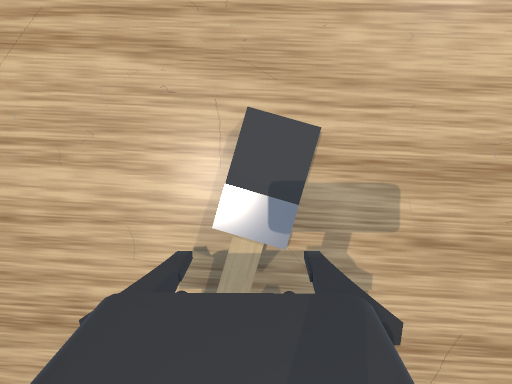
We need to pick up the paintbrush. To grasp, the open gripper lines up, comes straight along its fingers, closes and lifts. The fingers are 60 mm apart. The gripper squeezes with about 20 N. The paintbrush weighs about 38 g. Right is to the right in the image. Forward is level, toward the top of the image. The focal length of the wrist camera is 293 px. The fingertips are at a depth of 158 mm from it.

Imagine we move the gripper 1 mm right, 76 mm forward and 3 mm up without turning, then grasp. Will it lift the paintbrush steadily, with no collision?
No.

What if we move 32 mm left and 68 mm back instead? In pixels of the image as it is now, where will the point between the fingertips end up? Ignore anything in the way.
(189, 378)

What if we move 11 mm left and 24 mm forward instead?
(227, 209)
